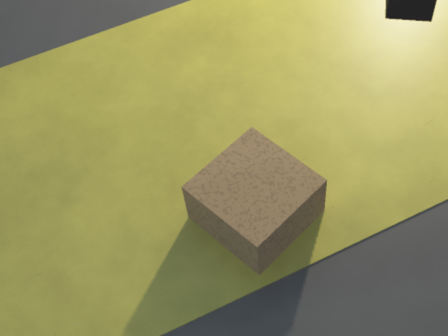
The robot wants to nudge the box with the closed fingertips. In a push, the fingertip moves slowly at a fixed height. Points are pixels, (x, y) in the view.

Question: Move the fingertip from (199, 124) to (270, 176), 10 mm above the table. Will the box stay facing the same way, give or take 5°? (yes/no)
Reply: no
